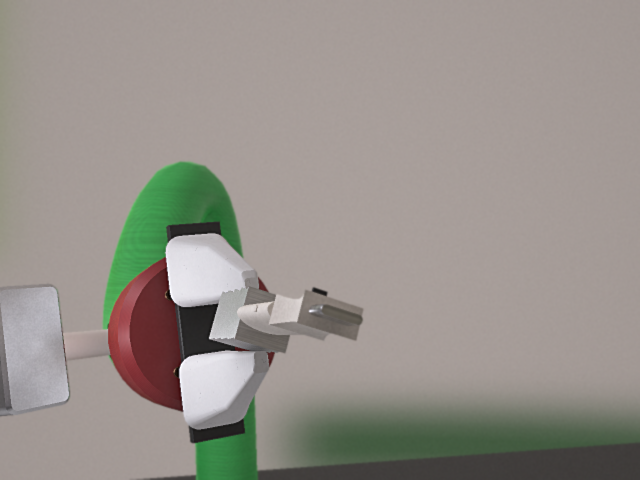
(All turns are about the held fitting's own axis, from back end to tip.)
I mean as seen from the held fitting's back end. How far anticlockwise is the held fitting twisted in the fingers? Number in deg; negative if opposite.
+23
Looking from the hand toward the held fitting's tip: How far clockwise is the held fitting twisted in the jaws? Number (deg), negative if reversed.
-23
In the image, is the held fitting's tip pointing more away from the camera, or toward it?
toward
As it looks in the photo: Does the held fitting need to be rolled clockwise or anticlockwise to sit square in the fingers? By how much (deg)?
23° anticlockwise
